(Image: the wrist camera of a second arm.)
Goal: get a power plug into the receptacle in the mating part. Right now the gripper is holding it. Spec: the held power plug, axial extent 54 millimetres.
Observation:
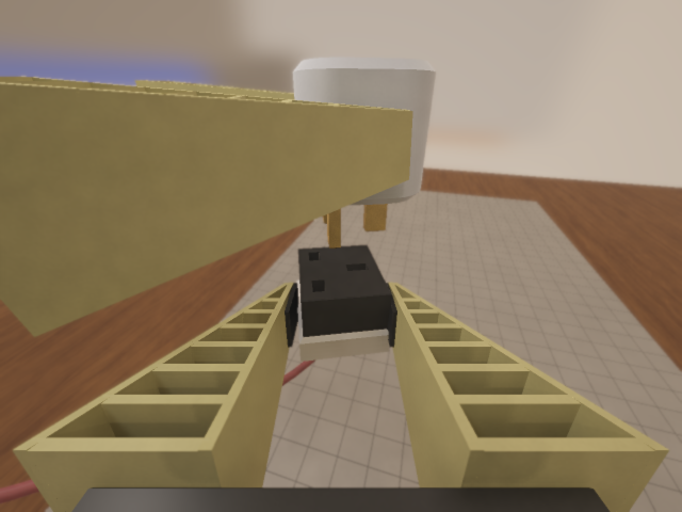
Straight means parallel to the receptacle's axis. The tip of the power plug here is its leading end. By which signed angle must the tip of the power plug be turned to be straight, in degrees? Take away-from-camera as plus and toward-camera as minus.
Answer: +1.8°
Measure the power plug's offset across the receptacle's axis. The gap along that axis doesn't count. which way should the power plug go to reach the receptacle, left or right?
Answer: left
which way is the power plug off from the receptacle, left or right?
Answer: right
